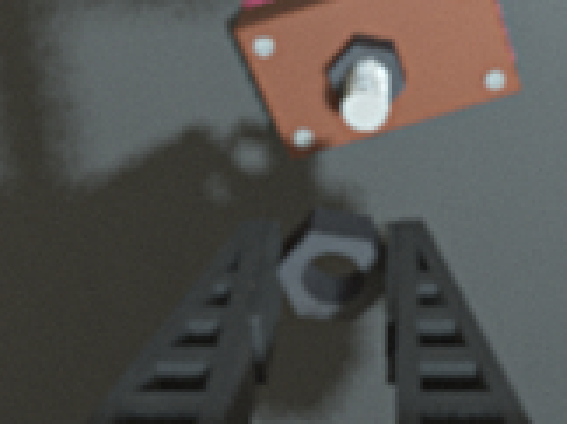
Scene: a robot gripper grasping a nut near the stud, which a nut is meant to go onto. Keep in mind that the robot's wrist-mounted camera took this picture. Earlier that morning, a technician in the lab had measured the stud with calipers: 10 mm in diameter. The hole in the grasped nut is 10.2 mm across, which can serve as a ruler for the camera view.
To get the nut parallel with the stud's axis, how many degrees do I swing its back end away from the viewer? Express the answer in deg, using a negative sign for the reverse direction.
2
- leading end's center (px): (336, 250)
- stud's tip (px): (365, 111)
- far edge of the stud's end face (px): (363, 130)
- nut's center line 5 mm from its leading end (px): (334, 267)
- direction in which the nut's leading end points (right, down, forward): [0.00, -0.47, 0.88]
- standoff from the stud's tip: 55.6 mm
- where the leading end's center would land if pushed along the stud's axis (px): (351, 108)
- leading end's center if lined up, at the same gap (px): (354, 253)
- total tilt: 2°
